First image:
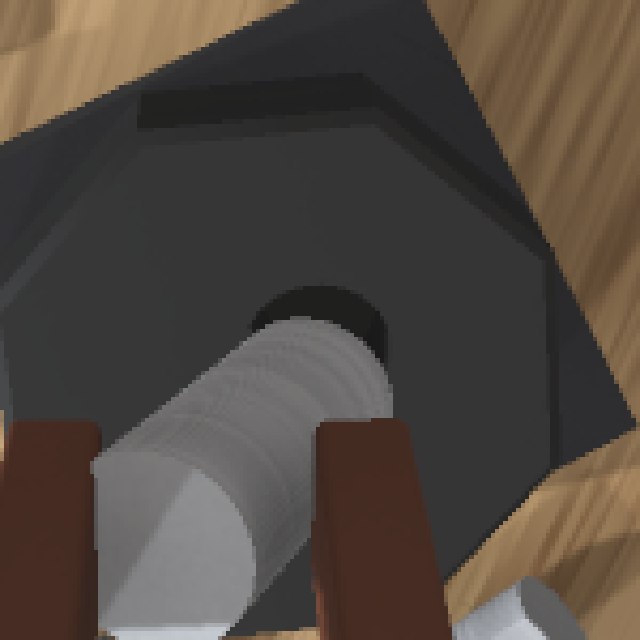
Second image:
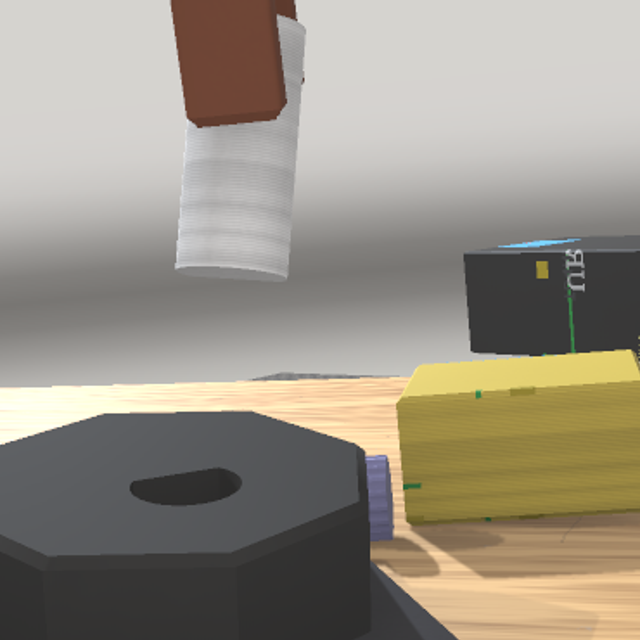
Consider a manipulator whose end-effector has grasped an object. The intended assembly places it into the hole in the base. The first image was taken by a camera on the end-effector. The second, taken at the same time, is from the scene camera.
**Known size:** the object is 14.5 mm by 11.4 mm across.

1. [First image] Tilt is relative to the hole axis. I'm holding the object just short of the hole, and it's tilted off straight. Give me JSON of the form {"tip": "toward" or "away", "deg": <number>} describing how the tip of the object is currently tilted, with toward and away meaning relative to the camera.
{"tip": "away", "deg": 8}

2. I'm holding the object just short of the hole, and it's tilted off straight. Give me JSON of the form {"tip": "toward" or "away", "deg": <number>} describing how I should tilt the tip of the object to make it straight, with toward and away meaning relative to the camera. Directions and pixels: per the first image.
{"tip": "toward", "deg": 8}

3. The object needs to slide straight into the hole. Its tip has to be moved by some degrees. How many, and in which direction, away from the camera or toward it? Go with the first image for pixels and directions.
8 degrees, toward the camera.

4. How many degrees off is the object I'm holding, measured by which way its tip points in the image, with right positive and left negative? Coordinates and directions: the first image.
21°

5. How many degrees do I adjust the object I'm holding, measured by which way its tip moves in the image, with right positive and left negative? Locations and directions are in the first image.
-21°

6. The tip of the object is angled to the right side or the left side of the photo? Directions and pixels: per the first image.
It is angled to the right side.

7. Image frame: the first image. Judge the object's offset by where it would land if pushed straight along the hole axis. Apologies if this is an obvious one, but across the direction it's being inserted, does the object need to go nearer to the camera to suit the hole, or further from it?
further

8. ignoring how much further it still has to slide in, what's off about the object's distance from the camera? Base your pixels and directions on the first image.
it's too close

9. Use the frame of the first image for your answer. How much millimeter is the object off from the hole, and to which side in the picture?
1.6 mm to the left

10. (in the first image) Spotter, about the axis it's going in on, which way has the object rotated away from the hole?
Clockwise

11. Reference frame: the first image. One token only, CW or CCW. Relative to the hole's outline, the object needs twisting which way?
CCW
